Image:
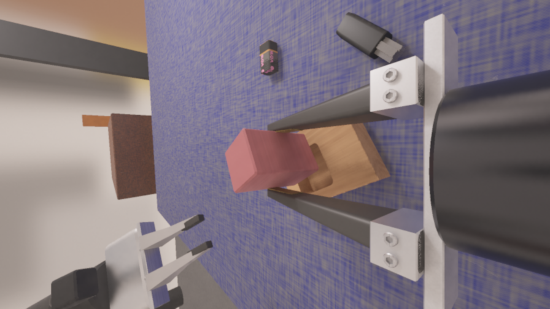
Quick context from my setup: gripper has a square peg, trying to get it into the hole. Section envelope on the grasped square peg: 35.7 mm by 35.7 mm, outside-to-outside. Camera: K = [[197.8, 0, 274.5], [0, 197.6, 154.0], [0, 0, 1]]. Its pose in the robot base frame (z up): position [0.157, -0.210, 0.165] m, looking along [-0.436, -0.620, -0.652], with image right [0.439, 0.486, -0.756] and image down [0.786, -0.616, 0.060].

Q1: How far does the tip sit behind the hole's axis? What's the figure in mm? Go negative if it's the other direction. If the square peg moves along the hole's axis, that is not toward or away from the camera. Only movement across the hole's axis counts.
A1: 1
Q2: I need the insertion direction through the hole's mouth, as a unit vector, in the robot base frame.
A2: [0.00, 0.00, -1.00]
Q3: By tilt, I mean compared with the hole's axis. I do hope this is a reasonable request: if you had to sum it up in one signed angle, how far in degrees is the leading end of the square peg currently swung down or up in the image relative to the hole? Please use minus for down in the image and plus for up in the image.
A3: -4°
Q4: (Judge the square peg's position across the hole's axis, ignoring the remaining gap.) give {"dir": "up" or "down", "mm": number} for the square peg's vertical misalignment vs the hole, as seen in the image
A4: {"dir": "up", "mm": 10}
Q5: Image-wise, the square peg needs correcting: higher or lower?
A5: Lower
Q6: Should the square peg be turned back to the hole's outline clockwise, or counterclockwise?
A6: clockwise
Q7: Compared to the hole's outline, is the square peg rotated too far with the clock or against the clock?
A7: against
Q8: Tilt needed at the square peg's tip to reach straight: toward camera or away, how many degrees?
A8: Away, 2°
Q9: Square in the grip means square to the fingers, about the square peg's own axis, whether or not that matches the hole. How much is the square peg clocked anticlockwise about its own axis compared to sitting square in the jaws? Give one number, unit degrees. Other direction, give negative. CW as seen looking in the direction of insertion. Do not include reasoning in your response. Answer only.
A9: 30
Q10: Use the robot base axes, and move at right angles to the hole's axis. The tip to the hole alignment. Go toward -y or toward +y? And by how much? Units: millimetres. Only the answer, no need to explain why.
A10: -y, 4 mm
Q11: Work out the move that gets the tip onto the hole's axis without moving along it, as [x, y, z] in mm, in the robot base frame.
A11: [9.7, -4.1, 0.0]
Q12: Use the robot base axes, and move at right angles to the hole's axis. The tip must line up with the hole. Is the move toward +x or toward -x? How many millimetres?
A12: +x, 10 mm
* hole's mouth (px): (309, 170)
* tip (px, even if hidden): (299, 160)
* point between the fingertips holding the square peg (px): (271, 160)
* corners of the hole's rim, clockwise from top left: (288, 159), (316, 141), (334, 183), (302, 196)
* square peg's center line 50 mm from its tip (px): (251, 161)
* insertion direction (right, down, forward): [0.76, -0.06, 0.65]
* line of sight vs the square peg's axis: 45 deg
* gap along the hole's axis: 10 mm
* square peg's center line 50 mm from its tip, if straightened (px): (253, 165)
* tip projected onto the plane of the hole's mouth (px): (306, 159)
